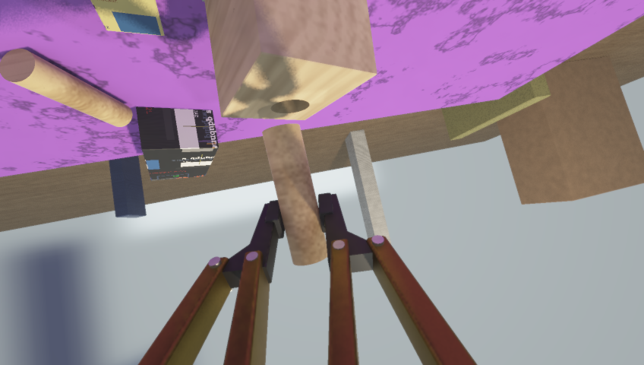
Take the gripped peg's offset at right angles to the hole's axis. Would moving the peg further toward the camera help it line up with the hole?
No
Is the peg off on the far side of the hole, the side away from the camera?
No
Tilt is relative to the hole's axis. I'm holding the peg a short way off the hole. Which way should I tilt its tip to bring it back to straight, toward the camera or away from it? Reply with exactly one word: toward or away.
away
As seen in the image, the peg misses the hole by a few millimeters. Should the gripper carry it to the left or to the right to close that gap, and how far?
To the right, 6.3 mm
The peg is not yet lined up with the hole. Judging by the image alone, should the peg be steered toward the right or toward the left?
Toward the right
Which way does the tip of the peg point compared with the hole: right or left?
Left
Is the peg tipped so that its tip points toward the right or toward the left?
Its tip points toward the left.
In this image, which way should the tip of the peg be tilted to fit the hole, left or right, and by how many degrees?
Right, 4.9 degrees
